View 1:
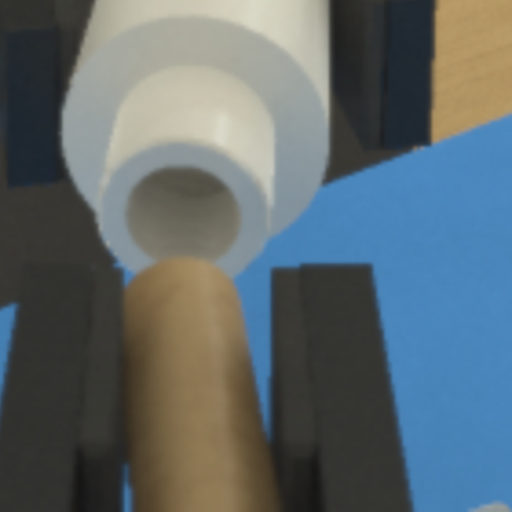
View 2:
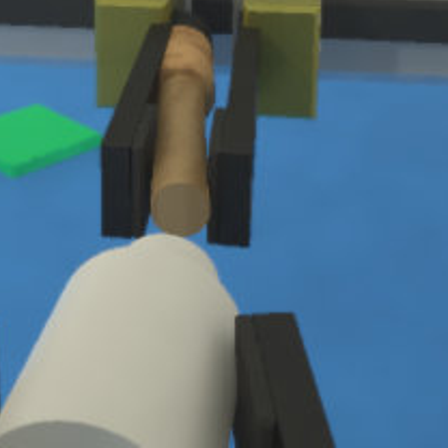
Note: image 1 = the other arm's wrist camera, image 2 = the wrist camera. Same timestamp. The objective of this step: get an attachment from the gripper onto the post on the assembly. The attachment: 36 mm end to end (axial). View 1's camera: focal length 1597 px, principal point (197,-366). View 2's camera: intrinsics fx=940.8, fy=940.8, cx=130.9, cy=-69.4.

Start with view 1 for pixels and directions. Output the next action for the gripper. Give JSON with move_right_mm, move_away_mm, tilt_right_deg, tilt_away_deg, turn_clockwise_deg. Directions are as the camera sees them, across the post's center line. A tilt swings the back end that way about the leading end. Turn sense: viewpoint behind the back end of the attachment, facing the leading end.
{"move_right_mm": -1.2, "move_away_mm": -2.1, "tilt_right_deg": -10, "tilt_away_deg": -1, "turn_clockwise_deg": 0}
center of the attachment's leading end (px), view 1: (182,217)
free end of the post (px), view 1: (178,312)
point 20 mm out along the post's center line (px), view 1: (155,139)
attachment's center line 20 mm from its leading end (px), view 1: (204,72)
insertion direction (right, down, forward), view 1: [0.10, 0.23, -0.97]
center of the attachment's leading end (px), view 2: (168,280)
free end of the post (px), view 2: (180,210)
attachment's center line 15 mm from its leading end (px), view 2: (140,362)
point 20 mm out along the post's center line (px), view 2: (179,302)
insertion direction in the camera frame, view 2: [0.05, -0.22, 0.97]
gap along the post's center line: 12.9 mm
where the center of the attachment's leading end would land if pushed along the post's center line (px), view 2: (169,223)
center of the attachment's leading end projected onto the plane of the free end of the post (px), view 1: (201,338)
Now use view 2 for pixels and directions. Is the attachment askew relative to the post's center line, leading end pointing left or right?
right
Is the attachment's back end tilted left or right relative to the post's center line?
left
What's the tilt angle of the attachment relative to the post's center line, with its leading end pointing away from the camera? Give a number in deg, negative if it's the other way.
0.4
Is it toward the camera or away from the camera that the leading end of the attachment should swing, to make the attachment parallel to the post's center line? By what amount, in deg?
0.4 degrees toward
